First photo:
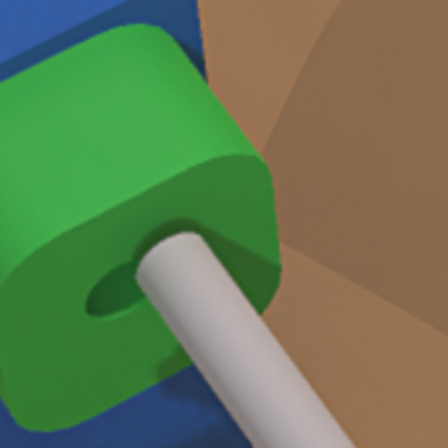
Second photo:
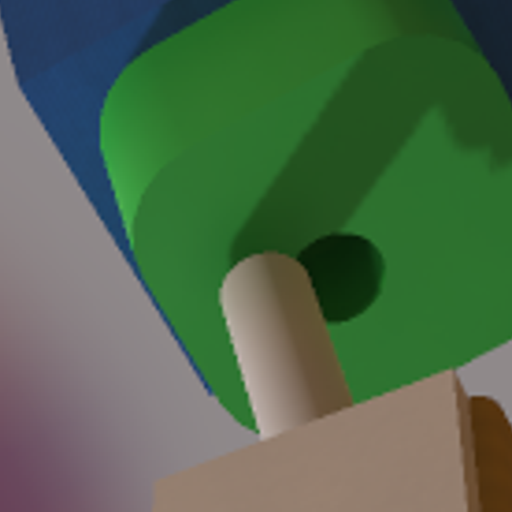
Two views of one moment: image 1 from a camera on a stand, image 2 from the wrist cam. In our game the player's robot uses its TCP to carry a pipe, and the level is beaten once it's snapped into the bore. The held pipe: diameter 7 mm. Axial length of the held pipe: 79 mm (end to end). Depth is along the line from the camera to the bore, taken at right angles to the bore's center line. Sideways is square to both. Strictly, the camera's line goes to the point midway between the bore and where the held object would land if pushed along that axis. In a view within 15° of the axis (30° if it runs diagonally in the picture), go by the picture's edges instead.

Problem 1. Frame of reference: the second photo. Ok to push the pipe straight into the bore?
No. Shift the pipe 0.55 cm to the right and 0.32 cm away from the viewer. Then push it straight in.
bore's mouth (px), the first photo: [123, 289]
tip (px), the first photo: [170, 261]
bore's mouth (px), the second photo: [336, 278]
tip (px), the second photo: [265, 293]
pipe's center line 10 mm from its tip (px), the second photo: [288, 363]
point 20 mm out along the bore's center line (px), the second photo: [397, 417]
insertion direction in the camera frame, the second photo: [-0.19, -0.62, 0.76]
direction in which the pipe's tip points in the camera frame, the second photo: [-0.16, -0.64, 0.75]
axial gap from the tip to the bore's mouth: 0.29 cm
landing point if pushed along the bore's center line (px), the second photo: [258, 274]
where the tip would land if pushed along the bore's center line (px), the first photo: [154, 239]
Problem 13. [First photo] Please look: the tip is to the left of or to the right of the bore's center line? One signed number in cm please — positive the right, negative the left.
+0.49
